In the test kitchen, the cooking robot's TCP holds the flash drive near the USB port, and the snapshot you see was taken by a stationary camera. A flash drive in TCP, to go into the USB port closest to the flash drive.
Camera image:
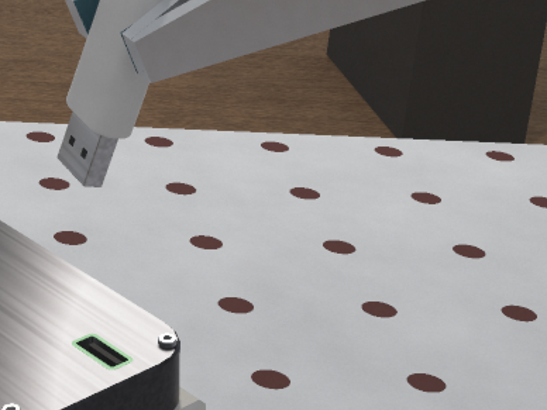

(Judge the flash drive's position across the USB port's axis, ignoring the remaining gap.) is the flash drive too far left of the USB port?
yes
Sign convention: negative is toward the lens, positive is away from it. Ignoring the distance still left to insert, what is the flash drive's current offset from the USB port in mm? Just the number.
-4.3
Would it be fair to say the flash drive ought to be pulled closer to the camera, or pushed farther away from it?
pushed
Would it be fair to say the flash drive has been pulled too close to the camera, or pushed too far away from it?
pulled
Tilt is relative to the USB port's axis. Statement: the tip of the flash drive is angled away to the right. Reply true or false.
false
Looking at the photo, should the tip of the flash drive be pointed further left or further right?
It should be pointed further right.
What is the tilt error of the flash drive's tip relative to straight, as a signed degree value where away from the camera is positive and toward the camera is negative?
-3.8°
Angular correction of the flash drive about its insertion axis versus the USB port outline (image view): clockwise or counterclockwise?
counterclockwise
